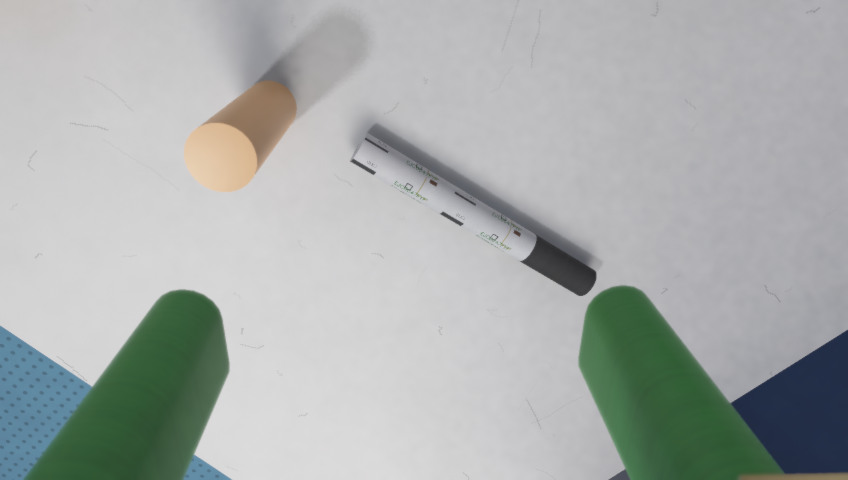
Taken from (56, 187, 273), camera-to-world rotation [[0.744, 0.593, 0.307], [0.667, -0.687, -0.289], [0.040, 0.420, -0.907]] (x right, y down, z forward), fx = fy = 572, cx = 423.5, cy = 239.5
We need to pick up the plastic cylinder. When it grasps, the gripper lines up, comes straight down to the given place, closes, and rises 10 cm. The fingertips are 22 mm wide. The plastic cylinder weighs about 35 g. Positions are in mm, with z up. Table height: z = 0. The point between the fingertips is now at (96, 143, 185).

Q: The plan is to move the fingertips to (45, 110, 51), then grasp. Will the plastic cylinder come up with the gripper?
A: Yes

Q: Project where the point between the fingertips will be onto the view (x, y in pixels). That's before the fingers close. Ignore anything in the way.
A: (245, 118)

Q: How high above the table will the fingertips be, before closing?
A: 51 mm
